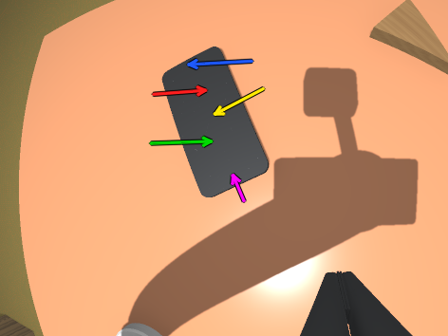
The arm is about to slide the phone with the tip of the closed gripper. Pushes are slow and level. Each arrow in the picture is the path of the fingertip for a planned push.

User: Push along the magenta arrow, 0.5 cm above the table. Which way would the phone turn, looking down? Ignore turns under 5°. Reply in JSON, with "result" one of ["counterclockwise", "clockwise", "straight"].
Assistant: {"result": "straight"}
